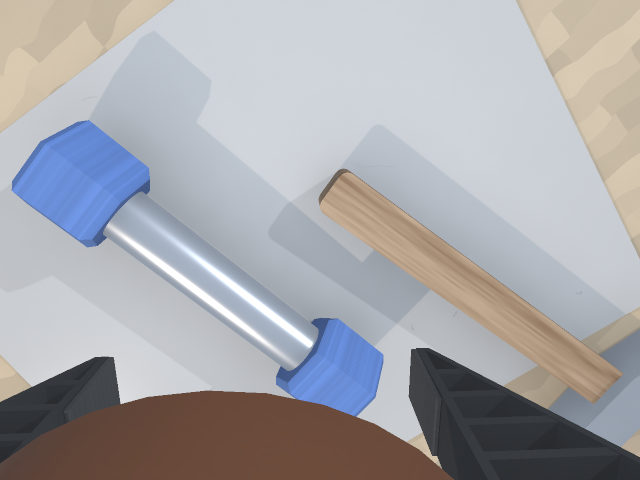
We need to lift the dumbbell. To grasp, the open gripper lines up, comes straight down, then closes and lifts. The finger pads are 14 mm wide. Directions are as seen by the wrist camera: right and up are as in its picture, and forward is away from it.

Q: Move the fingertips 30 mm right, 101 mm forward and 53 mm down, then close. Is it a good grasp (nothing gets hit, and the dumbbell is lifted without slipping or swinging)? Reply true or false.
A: false
